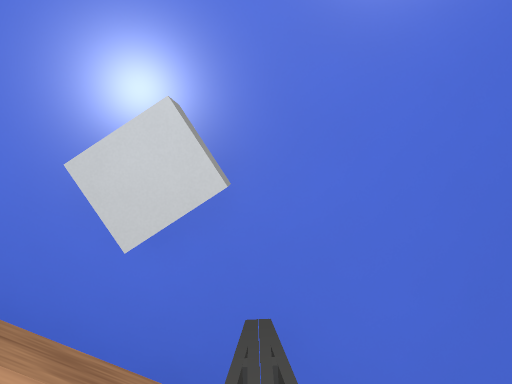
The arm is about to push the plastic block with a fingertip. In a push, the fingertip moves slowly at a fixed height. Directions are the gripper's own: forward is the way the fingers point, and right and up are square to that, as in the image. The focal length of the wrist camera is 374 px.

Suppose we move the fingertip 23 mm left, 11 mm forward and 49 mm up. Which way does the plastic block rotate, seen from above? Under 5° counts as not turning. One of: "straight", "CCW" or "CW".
CCW
